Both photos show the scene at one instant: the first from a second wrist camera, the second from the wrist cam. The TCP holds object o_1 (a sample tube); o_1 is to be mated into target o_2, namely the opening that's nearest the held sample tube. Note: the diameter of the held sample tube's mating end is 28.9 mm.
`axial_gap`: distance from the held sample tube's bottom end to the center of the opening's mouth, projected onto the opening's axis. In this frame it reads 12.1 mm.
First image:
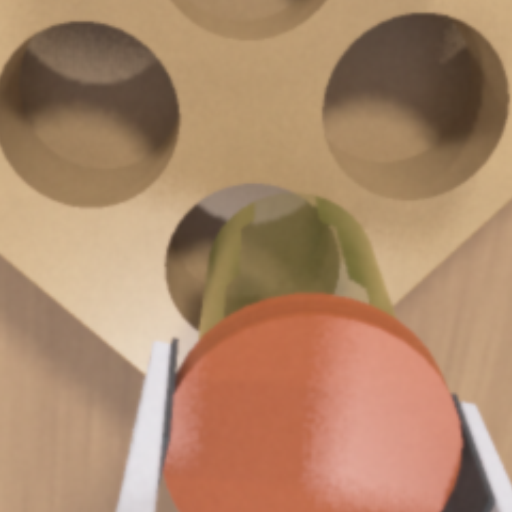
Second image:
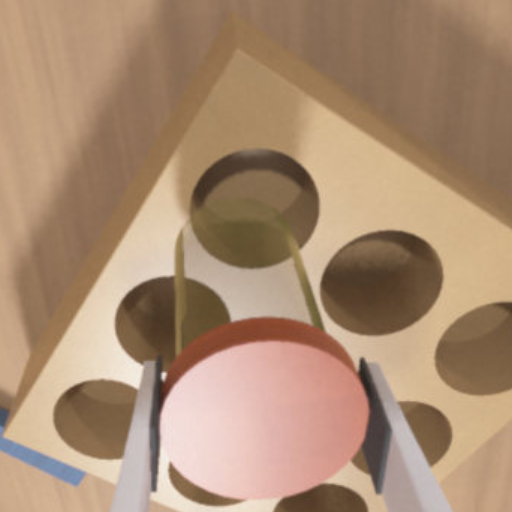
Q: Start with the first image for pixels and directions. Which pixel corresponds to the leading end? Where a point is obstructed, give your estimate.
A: [290, 272]
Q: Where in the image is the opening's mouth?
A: [252, 268]
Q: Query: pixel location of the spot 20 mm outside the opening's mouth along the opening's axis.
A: [257, 310]
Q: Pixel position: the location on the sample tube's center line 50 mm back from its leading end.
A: [305, 406]
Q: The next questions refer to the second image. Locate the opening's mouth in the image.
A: [254, 211]
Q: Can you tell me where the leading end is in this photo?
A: [234, 252]
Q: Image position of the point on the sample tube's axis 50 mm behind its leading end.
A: [256, 382]
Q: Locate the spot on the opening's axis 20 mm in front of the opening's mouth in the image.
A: [259, 249]
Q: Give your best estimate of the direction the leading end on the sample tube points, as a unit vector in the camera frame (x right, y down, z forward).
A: [-0.03, -0.57, 0.82]
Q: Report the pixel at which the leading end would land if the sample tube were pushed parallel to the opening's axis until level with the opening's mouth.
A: [233, 229]
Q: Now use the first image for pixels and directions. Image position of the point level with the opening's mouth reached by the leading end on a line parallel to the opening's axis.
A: [285, 249]
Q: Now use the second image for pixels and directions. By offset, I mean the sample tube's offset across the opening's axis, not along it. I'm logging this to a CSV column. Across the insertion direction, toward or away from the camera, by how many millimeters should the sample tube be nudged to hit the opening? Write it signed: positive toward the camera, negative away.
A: 4
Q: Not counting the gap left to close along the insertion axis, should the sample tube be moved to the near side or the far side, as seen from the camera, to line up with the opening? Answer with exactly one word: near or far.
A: near
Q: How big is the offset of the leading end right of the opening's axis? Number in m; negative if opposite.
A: -0.006
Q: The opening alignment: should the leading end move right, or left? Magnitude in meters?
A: right, 0.006 m
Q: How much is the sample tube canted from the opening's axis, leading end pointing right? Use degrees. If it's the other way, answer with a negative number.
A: -3
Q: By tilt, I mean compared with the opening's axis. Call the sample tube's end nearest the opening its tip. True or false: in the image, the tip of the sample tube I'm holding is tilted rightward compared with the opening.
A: False
